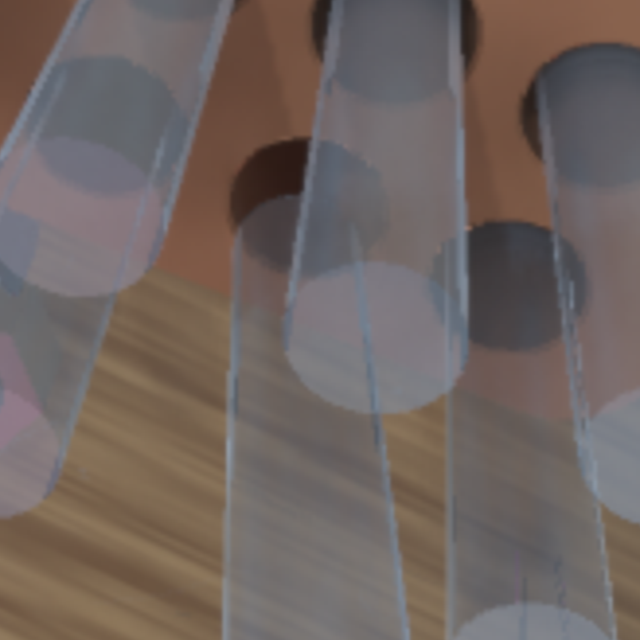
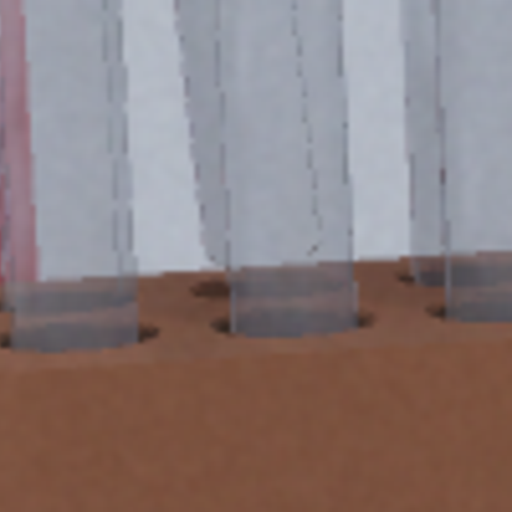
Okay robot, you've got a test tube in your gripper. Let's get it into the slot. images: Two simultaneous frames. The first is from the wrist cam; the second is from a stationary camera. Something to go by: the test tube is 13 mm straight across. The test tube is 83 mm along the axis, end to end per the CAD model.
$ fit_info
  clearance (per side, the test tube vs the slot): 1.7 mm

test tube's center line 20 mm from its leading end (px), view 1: (302, 366)
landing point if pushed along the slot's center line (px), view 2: (265, 282)
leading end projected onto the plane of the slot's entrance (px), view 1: (299, 227)
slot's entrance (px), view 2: (268, 286)
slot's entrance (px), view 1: (307, 209)
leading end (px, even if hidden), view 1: (296, 246)
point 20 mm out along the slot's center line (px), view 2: (258, 105)
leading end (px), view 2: (263, 252)
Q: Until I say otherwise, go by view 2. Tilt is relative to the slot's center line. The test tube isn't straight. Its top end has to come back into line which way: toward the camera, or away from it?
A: away
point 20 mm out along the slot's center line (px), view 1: (289, 336)
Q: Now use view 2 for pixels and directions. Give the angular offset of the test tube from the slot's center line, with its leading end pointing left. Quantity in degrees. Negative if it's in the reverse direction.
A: -4
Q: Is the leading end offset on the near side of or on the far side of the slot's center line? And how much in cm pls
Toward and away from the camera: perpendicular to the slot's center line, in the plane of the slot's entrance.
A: 0.24 cm to the far side
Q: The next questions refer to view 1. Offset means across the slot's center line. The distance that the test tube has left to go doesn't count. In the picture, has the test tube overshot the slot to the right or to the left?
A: It has overshot to the left.
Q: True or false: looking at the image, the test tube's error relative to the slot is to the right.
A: False
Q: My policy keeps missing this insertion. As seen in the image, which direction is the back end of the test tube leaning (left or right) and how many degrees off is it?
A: Right, 6 degrees
